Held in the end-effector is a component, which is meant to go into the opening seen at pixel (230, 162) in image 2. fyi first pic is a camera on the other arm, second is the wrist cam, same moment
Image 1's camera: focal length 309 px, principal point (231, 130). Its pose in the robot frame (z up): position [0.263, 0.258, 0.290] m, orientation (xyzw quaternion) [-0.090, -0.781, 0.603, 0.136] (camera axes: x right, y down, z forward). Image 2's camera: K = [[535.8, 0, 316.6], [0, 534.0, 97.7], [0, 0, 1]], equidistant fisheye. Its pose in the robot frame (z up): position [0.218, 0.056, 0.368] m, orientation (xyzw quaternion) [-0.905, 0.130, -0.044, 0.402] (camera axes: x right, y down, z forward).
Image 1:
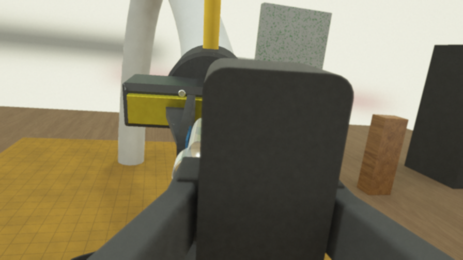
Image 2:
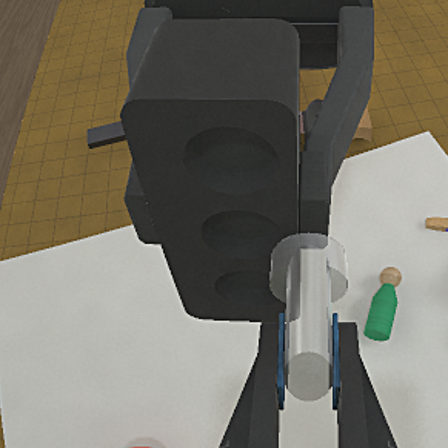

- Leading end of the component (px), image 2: (309, 255)
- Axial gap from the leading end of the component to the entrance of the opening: 6 mm

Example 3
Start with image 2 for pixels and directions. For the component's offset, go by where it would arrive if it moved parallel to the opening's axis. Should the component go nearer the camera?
Yes

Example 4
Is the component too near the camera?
No
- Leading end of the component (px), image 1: (195, 178)
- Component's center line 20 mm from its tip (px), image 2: (308, 314)
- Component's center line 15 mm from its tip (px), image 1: (198, 162)
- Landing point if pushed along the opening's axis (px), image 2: (309, 240)
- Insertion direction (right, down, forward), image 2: [-0.01, -0.63, 0.78]
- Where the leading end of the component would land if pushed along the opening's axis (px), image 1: (194, 184)
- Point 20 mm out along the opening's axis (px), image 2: (221, 226)

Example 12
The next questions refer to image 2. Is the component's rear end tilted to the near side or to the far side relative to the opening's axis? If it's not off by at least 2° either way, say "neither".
Near side

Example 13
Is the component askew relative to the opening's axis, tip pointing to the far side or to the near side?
Far side
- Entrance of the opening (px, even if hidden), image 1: (246, 112)
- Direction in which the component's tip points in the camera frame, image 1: [0.03, 0.37, -0.93]
